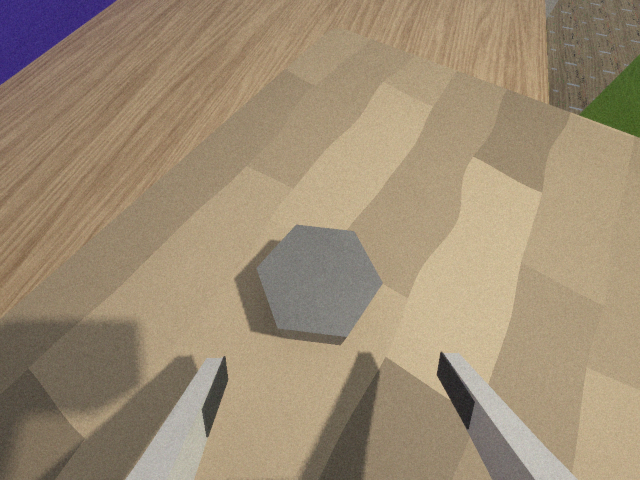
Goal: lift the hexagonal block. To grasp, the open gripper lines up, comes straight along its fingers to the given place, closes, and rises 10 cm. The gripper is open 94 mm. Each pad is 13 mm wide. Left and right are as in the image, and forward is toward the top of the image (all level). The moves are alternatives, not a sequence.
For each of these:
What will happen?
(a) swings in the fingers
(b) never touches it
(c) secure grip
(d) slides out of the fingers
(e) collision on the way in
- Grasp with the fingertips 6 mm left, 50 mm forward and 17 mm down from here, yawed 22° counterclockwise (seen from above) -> c
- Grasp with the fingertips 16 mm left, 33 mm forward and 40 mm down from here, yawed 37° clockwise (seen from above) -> c
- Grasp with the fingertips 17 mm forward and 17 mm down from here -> d
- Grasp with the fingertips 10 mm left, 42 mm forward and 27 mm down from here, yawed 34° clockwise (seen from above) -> c
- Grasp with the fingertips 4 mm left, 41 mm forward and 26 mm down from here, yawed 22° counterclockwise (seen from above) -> c
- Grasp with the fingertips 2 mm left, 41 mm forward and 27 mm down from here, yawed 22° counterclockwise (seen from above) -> c
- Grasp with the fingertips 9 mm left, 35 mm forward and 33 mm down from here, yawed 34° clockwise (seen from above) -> c
